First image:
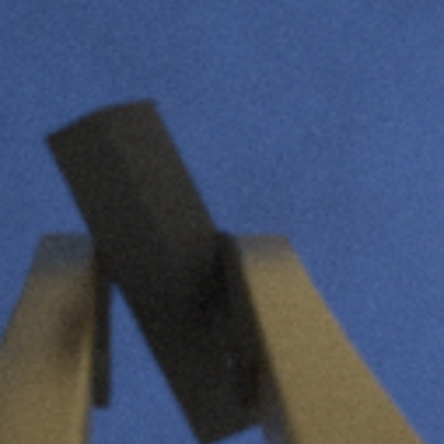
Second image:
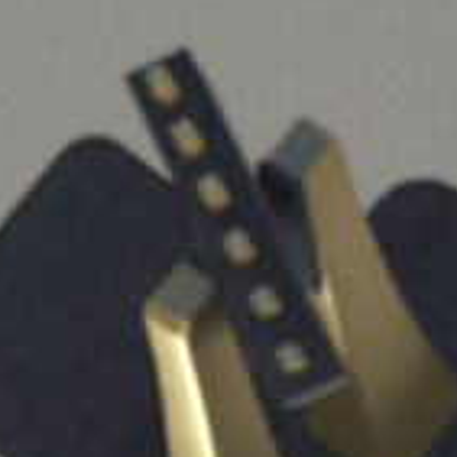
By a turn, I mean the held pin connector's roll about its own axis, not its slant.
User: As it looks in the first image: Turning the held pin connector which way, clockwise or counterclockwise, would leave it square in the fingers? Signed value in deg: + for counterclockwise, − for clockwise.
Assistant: -27.5
